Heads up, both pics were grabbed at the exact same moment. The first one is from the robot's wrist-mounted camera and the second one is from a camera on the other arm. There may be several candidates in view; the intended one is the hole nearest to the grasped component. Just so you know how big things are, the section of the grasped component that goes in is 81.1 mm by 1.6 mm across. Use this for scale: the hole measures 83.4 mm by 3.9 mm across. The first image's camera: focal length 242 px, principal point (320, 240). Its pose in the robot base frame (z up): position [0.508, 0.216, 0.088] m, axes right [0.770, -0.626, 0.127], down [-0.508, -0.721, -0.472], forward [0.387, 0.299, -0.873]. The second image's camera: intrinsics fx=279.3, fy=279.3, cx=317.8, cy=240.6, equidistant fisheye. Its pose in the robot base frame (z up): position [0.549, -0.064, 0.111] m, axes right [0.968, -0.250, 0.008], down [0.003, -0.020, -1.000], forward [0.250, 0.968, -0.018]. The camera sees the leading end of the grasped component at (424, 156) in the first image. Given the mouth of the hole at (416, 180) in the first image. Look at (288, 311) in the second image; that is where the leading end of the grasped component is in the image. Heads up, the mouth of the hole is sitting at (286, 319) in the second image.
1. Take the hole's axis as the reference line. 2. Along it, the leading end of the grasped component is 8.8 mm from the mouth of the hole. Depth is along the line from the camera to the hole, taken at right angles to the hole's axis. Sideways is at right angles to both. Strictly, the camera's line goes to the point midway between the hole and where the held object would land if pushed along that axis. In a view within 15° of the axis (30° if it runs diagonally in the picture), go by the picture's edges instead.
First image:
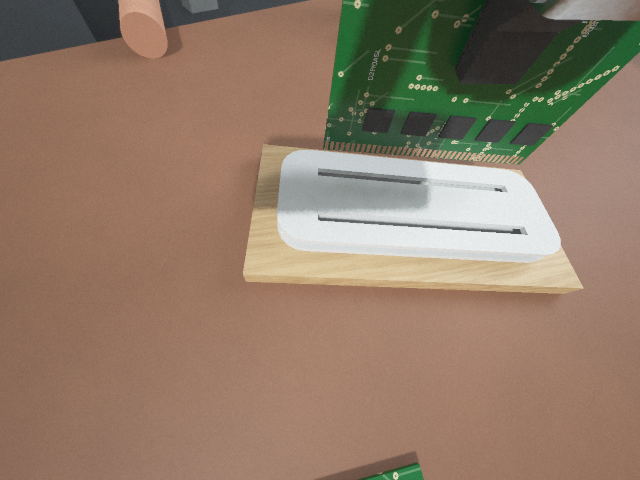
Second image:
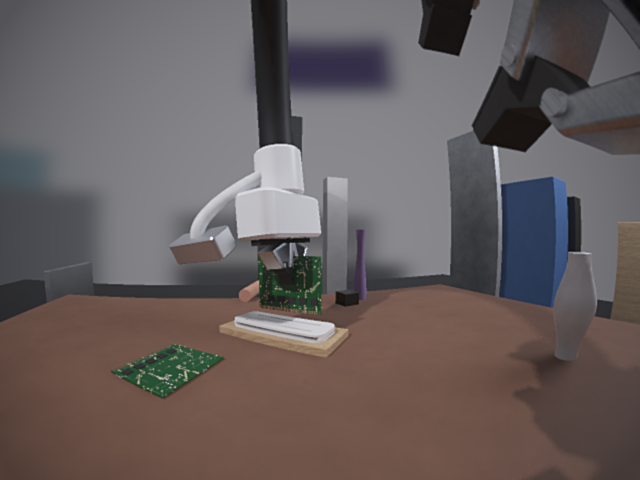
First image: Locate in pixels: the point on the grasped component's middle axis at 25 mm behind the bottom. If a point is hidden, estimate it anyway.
(462, 92)

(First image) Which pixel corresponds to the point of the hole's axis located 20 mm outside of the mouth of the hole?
(443, 141)

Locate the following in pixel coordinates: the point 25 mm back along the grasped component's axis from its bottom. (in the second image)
(288, 290)

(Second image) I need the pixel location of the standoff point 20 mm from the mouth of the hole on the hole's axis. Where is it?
(286, 303)

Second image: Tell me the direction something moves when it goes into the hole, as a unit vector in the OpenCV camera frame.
[-0.01, 1.00, 0.02]

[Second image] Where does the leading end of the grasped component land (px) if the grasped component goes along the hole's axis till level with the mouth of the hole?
(288, 318)

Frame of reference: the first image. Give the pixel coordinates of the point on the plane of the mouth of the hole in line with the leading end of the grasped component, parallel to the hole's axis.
(414, 171)

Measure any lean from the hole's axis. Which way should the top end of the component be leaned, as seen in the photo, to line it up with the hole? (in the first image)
Right

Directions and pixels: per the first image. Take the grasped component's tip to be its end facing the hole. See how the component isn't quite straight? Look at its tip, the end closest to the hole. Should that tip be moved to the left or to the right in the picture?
Left

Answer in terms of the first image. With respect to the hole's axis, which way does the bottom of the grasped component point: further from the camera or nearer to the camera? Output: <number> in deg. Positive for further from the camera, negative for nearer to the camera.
0.0

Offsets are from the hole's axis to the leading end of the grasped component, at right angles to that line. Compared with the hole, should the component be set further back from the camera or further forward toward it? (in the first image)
Further forward

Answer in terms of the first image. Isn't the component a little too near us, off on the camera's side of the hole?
No

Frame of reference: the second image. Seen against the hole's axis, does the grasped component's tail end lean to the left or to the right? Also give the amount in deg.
left, 0.9°
